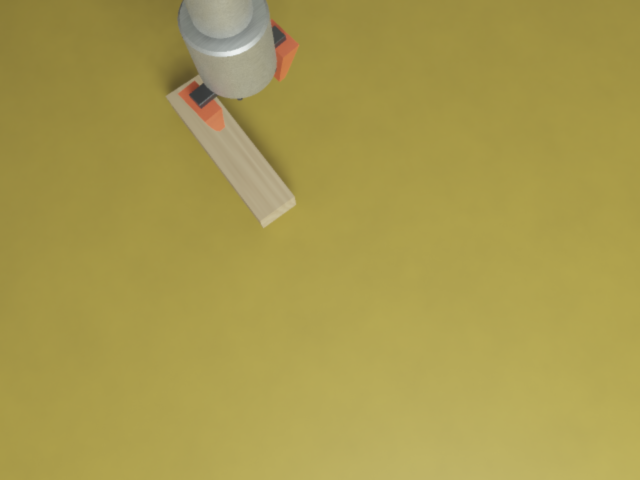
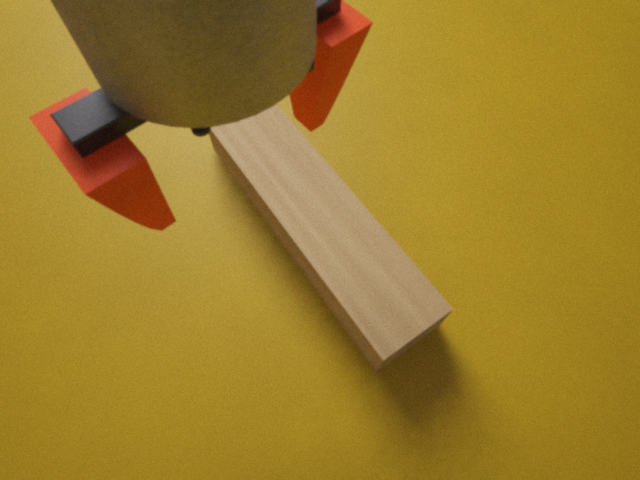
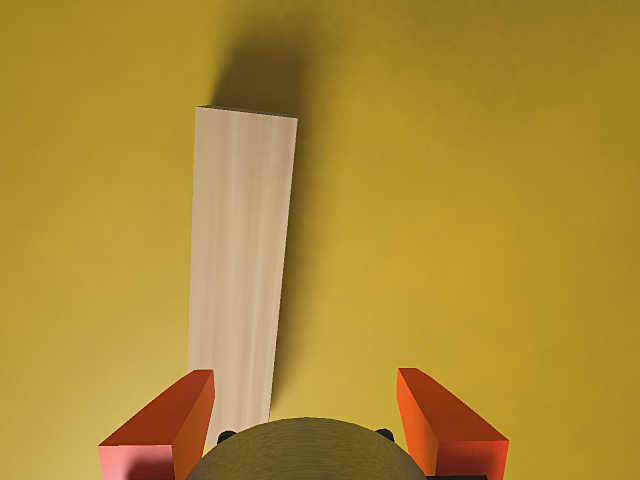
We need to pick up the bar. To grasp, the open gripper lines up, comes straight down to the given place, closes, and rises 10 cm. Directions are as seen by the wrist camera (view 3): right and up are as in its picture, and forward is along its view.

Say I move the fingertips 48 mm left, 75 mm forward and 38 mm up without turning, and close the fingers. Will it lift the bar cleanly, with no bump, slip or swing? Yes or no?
No

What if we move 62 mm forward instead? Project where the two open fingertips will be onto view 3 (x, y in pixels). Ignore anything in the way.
(244, 341) and (375, 340)

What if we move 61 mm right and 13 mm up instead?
(393, 345) and (574, 344)
